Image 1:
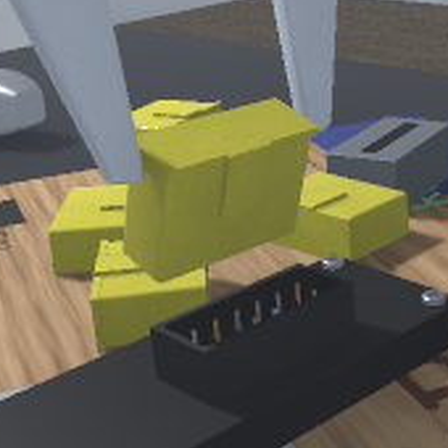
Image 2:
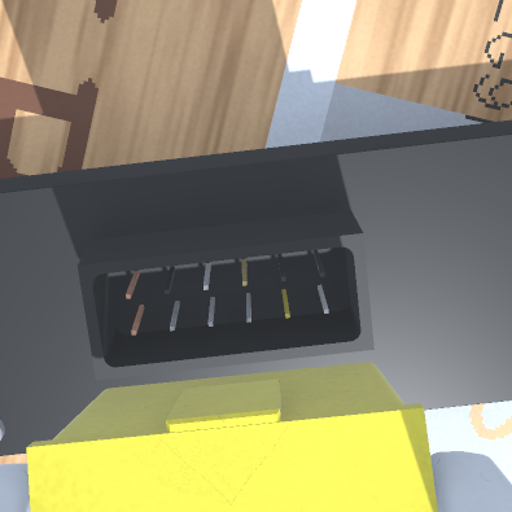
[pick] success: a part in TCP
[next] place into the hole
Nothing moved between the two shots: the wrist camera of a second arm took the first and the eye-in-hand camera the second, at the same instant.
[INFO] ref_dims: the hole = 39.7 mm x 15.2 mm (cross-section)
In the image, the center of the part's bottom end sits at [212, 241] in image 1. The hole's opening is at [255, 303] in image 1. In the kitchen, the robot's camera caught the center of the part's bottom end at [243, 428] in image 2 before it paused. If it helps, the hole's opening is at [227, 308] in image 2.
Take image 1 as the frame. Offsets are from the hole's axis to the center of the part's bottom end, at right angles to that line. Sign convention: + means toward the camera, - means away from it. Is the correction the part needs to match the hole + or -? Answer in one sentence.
The correction is +.

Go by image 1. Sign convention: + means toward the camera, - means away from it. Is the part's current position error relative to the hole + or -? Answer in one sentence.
The error is -.

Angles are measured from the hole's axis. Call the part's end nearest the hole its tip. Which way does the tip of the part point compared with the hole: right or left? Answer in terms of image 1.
Left

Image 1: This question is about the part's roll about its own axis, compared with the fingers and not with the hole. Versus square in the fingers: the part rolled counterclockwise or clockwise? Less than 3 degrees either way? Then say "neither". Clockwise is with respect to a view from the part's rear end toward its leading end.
counterclockwise

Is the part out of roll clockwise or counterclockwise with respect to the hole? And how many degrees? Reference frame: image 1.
clockwise, 0.2 degrees

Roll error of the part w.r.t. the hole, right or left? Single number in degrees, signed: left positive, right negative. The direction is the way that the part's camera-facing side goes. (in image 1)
0.2

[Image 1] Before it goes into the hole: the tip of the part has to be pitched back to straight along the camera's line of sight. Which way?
Toward the lens

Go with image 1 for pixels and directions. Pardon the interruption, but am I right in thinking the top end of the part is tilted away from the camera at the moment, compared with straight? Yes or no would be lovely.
No
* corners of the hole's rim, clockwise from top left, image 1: [161, 326], [298, 266], [342, 282], [205, 347]
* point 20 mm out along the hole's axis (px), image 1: [247, 220]
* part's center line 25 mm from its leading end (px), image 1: [224, 146]
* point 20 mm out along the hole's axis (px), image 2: [224, 373]
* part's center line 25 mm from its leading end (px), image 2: [233, 493]
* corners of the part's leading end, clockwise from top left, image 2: [99, 388], [377, 360], [391, 470], [107, 498]
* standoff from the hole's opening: 12 mm
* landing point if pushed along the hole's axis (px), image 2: [242, 383]
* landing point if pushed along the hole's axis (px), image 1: [217, 290]

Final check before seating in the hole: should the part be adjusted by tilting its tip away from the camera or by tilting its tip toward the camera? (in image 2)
It should be adjusted by tilting its tip 17.4° toward the camera.

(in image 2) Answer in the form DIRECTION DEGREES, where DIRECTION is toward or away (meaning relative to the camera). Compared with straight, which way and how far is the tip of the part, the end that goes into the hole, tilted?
away 17.4
